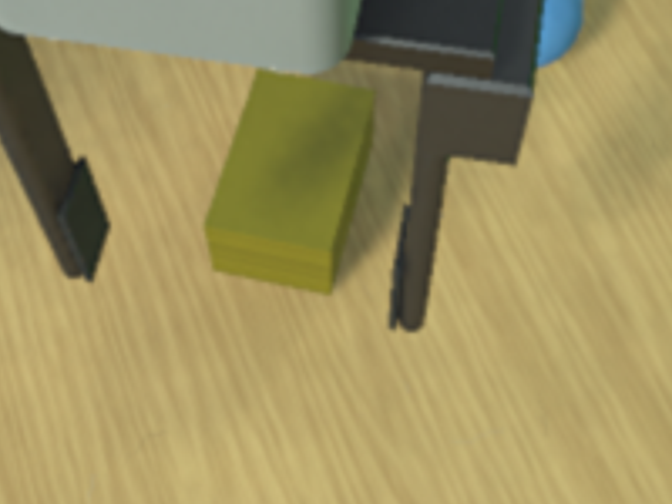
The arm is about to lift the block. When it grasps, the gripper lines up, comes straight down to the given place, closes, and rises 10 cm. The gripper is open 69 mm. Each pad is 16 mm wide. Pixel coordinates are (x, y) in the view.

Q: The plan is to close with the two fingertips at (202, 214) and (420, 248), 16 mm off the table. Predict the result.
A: It's held firmly, and lifts cleanly.
